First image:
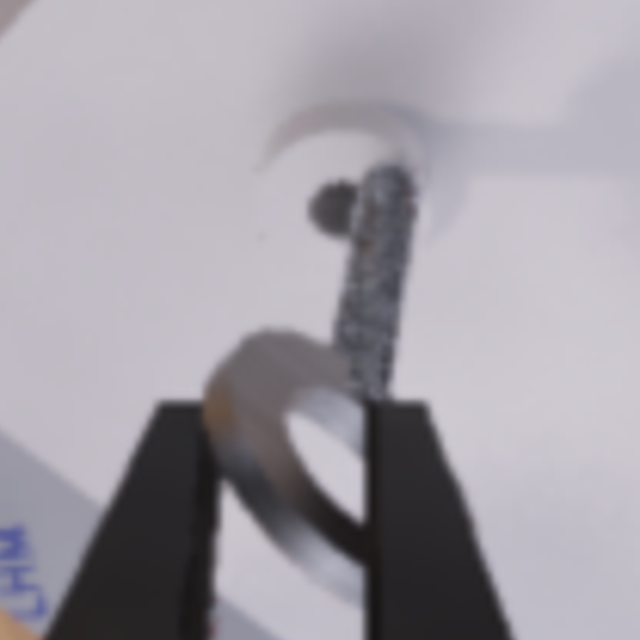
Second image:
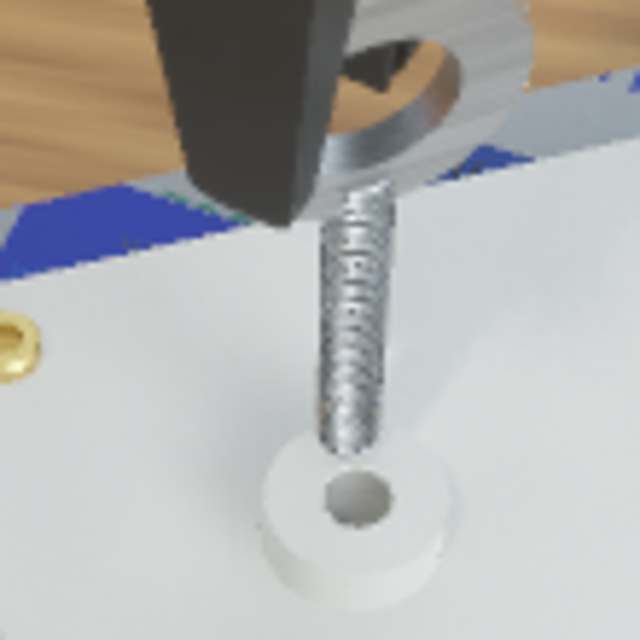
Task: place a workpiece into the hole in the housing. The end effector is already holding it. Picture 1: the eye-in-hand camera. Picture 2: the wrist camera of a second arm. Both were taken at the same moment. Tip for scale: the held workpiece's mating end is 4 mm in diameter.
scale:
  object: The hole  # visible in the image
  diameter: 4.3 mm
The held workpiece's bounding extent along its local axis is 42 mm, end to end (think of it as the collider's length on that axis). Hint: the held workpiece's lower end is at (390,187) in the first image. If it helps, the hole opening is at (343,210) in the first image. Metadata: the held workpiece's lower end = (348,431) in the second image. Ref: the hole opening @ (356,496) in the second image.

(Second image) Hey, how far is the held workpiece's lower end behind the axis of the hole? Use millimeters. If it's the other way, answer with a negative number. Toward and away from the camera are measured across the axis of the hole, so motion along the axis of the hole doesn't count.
3.7
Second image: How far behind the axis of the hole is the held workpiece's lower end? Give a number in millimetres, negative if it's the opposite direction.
3.7
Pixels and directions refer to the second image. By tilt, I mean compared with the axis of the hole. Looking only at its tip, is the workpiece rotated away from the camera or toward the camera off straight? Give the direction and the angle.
Away from the camera, 4.7°
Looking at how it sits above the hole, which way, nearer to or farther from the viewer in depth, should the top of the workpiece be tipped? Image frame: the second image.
Away from the viewer
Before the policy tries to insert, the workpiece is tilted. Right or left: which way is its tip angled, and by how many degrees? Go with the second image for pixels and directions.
Right, 2.4 degrees
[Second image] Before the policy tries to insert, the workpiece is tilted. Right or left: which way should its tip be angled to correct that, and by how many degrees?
Left, 2.4 degrees
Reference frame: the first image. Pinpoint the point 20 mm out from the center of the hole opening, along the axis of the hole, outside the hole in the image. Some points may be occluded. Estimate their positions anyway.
(342,375)
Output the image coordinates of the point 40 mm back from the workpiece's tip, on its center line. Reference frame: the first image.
(328,549)
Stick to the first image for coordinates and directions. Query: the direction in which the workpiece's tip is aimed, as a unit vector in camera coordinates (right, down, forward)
[0.09, -0.47, 0.88]
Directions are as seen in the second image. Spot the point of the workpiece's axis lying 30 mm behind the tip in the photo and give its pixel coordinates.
(362,126)
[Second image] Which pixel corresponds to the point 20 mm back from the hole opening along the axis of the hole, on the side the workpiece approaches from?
(385,289)
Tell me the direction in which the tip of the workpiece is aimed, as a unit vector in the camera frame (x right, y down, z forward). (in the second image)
[0.07, 0.36, 0.93]
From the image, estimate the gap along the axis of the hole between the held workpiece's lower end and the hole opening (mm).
1.4 mm
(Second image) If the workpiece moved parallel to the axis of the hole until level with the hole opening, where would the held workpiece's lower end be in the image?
(346,444)
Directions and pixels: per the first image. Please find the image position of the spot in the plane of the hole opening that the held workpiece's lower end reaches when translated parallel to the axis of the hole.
(390,177)
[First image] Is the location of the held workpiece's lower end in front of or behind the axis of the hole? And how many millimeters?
in front, 2.4 mm
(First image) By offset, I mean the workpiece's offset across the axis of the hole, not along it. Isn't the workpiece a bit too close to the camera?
Yes
